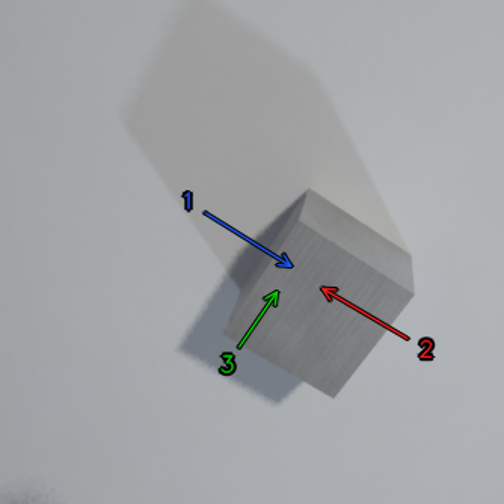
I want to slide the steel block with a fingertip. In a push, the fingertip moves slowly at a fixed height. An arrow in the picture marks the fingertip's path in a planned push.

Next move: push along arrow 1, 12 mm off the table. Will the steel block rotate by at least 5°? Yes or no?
No

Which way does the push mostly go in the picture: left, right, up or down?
right
